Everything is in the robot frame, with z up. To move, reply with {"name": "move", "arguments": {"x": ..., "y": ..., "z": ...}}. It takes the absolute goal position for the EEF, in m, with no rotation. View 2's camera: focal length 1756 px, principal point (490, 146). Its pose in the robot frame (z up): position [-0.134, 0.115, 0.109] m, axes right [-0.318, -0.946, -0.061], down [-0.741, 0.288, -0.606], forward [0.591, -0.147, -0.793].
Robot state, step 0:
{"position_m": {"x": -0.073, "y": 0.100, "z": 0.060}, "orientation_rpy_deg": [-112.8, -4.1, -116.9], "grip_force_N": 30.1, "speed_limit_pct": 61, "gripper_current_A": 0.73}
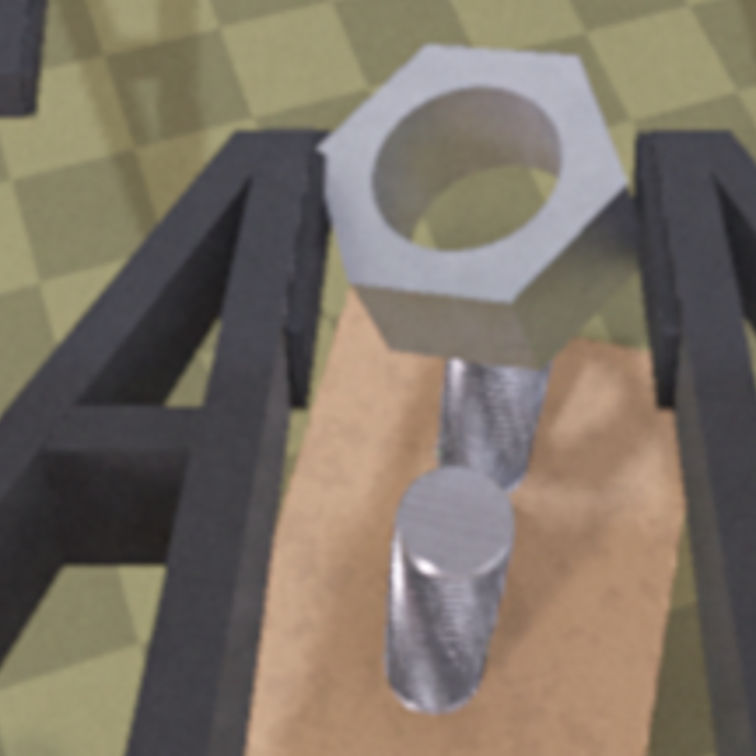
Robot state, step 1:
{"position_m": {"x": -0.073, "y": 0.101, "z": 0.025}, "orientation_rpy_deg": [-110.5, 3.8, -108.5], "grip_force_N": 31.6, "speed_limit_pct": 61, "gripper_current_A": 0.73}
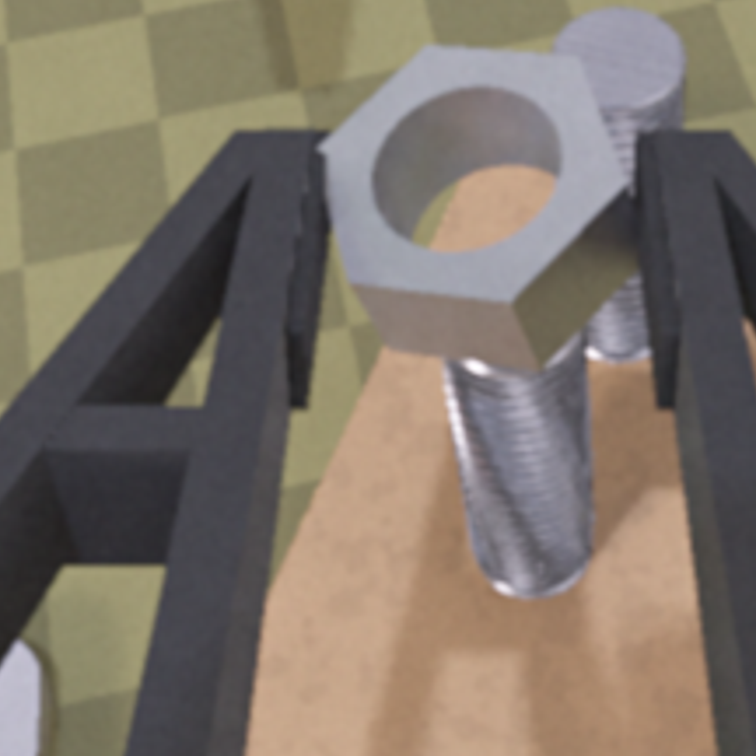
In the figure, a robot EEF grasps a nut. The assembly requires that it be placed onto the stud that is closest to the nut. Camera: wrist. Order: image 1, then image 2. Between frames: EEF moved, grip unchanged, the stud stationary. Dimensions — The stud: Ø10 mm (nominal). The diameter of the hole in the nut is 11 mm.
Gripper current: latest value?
0.73 A

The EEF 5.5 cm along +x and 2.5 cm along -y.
{"name": "move", "arguments": {"x": -0.018, "y": 0.076, "z": 0.025}}

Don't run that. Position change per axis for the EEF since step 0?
{"x": 0.000, "y": 0.001, "z": -0.035}
